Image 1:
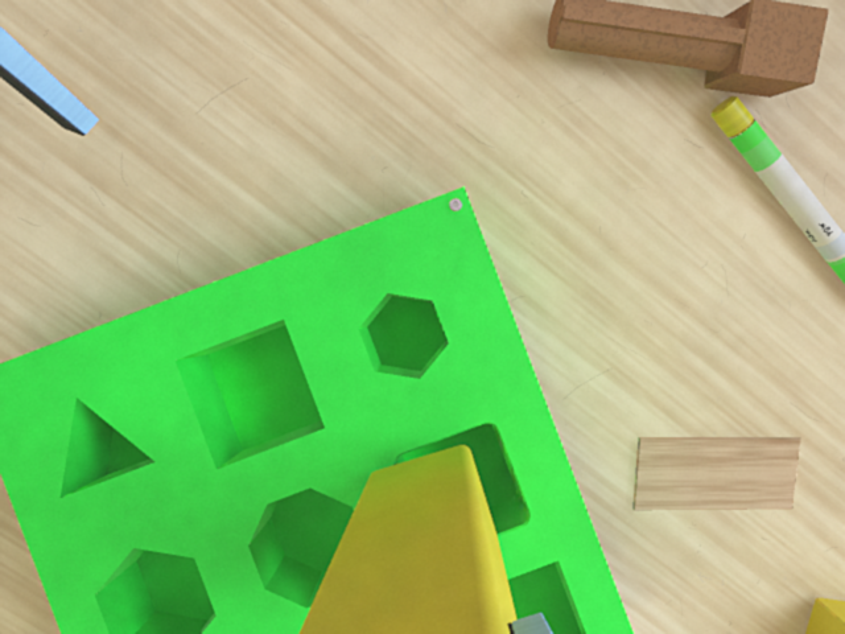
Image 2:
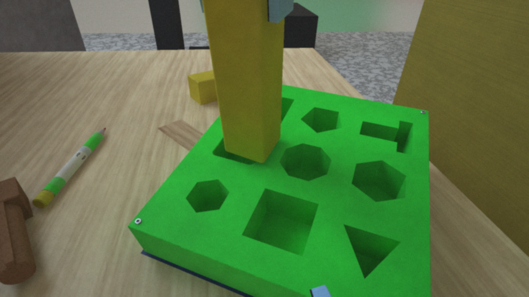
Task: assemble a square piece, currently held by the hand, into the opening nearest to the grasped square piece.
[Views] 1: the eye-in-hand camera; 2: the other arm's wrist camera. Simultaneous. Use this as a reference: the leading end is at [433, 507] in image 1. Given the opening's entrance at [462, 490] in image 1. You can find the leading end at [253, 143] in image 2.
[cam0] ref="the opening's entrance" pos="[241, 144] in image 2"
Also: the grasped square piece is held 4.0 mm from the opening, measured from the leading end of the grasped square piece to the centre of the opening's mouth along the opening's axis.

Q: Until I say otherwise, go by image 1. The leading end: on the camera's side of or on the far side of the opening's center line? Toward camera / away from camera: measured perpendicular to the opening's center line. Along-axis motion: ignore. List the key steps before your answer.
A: Image 1: leading end at [433, 507], opening at [462, 490]
Image 2: leading end at [253, 143], opening at [241, 144]
Let g be the gap along the axis, d the offset away from image 1's camera, and s the offset to the right in image 1
s ≈ -11.2 mm
In image 1 it looks 4.2 mm out along the axis: 0.28 g + 0.96 d + 0.08 s = 4.2
In image 2 it looks -0.5 mm out along the axis: 0.73 g + 0.48 d + 0.48 s = -0.5
Solving: g = 3.9 mm, d = 4.2 mm
So: far side
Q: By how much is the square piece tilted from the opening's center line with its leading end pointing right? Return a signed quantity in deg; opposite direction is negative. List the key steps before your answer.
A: Leading end at [433, 507]
50 mm back along its center line: [430, 564]
If it were straight, that would be at [434, 563]
The difference has a component of 4.7 px left
At about 3.57 px/mm, that's 4.7 / 3.57 = 1.3 mm
Its rear end leans asin(1.3 / 50) = 1° that way, so its leading end points right
So: 1
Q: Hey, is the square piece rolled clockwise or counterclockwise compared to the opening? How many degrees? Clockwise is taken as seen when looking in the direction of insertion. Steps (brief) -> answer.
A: Across its leading end, its midline runs from [385, 522] to [481, 493]
Matched to the opening, that would run from [386, 525] to [480, 490]
So it's rolled about 4° clockwise
So: clockwise, 4 degrees
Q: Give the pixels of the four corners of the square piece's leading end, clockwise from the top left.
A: [370, 474], [466, 445], [496, 541], [400, 569]
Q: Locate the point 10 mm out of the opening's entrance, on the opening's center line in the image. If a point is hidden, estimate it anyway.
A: [463, 498]
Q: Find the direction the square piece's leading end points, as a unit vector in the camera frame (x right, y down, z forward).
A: [0.04, -0.01, 1.00]
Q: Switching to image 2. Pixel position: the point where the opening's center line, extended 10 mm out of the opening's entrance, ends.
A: [240, 136]
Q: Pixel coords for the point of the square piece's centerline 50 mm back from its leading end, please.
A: [250, 96]
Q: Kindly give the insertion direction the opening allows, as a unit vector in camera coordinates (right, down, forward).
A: [0.03, 0.72, 0.69]
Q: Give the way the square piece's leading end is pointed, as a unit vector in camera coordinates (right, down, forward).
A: [0.00, 0.71, 0.70]
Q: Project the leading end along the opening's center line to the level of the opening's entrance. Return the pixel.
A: [253, 146]
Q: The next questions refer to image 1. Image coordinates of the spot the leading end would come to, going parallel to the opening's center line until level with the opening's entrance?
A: [433, 504]
